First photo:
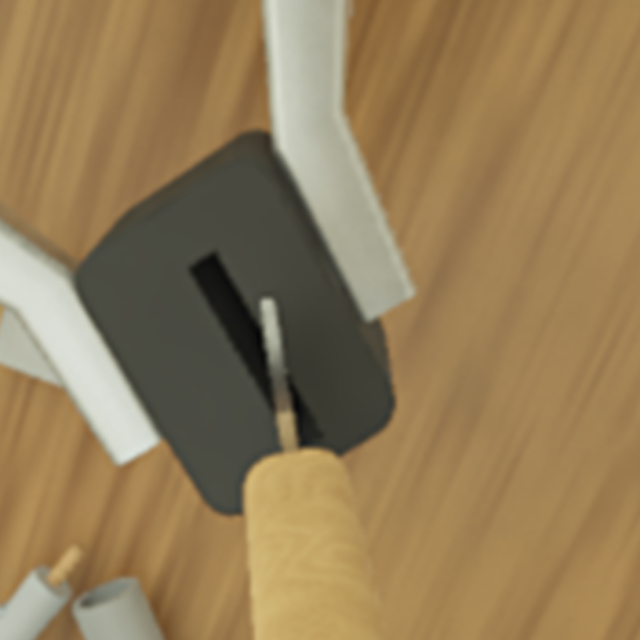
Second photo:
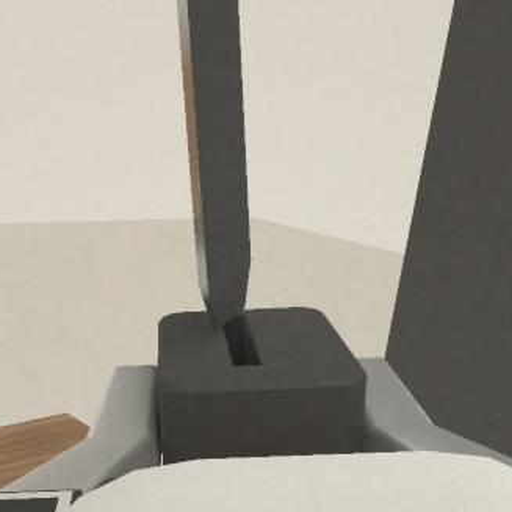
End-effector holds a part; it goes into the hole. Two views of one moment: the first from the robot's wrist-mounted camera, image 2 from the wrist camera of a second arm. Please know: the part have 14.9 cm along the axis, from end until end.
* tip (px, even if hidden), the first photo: (281,383)
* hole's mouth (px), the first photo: (256,353)
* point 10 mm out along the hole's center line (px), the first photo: (254,368)
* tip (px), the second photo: (229,318)
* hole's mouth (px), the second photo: (238,337)
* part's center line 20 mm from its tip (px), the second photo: (222,196)
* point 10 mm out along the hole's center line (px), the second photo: (238,278)
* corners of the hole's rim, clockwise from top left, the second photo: (219,314), (243,313), (262,364), (233,365)
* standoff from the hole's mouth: 2.0 mm
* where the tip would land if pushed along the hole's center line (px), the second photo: (230,329)
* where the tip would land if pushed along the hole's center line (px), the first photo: (282,380)
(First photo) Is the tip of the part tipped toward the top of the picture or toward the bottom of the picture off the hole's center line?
up
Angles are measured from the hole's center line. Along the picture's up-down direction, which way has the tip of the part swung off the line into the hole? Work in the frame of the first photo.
Upward
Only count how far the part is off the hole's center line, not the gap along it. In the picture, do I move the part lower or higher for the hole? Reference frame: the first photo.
Move it higher in the picture.
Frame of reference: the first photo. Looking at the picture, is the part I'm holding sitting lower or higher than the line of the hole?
lower
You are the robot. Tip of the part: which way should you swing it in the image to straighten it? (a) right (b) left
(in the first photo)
a
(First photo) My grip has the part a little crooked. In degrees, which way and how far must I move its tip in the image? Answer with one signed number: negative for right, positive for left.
-4°
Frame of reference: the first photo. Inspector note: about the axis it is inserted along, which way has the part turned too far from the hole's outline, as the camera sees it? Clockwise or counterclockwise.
clockwise
